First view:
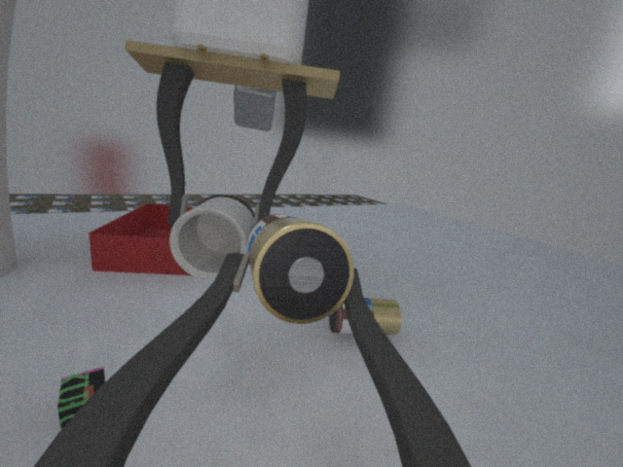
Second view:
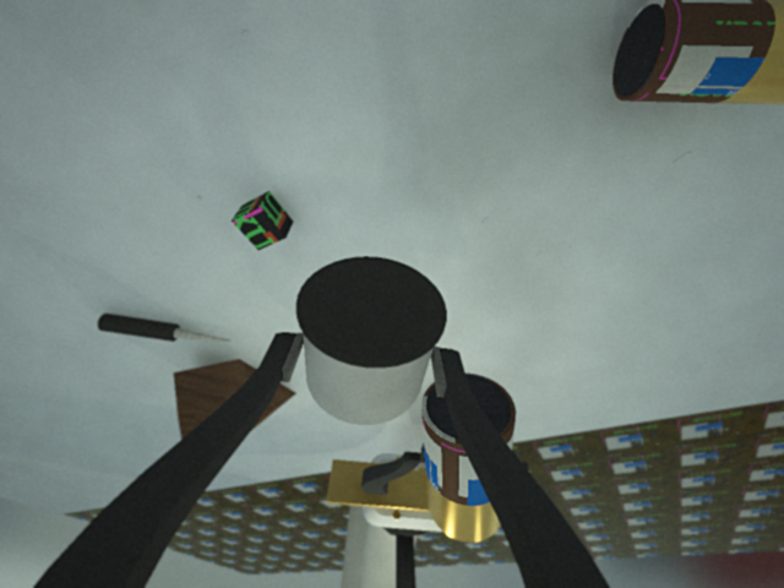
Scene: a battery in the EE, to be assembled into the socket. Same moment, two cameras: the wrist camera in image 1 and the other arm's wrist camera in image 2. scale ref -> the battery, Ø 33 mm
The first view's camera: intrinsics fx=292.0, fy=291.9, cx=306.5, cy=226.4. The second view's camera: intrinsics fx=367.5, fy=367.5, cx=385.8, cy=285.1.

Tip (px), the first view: (278, 245)
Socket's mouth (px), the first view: (208, 245)
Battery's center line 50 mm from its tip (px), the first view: (298, 266)
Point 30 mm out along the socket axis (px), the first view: (186, 267)
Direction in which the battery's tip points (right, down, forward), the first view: [-0.24, -0.09, 0.97]
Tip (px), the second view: (467, 404)
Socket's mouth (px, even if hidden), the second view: (365, 369)
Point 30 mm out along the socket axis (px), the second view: (360, 412)
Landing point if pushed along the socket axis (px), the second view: (471, 396)
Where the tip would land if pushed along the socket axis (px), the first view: (279, 241)
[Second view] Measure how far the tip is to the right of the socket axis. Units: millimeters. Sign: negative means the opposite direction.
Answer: 38.2
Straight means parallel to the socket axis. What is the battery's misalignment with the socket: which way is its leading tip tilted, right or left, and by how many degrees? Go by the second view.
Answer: Left, 14 degrees
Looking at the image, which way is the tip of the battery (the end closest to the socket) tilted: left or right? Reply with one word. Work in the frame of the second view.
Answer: left
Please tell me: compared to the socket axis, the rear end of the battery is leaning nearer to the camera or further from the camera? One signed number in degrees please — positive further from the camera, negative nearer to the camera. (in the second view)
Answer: -8
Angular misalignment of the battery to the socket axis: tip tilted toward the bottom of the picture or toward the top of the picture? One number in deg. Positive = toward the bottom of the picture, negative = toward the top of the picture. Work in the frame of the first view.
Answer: 10
